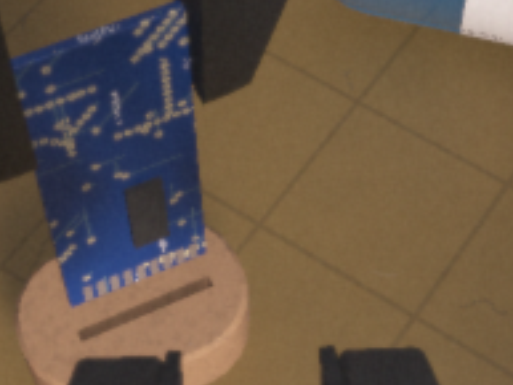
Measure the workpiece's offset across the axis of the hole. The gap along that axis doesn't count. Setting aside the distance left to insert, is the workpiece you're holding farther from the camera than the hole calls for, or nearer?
Farther
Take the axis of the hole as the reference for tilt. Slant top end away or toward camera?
toward
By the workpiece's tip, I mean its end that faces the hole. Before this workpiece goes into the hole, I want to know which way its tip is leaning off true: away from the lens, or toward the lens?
Toward the lens
